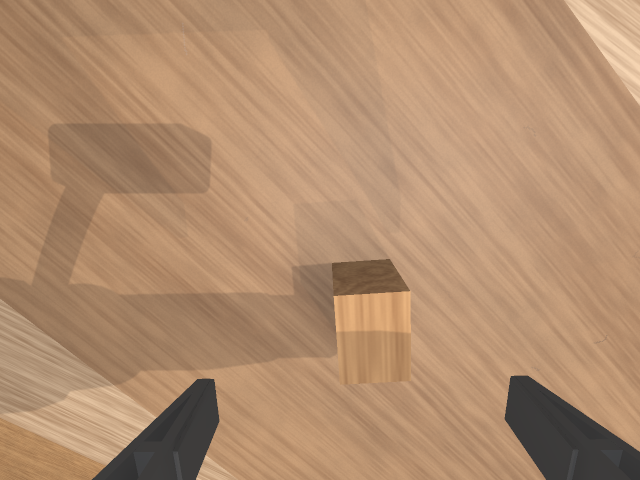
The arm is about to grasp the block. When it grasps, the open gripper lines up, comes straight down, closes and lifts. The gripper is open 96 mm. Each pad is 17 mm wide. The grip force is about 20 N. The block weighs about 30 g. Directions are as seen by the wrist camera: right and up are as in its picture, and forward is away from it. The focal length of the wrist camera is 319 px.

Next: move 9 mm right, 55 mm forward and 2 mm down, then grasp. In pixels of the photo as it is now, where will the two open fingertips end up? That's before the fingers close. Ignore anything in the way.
(270, 350) and (461, 348)

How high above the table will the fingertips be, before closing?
13 mm

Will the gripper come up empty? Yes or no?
No

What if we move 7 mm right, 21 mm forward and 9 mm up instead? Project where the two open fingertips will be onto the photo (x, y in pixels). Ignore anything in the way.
(252, 350) and (493, 347)

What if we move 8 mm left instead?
(192, 400) and (481, 397)

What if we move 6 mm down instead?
(217, 416) and (506, 414)

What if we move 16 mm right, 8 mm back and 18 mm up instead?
(260, 354) and (575, 350)

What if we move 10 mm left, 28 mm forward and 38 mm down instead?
(215, 456) and (444, 455)

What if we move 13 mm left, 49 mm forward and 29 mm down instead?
(223, 407) and (420, 406)
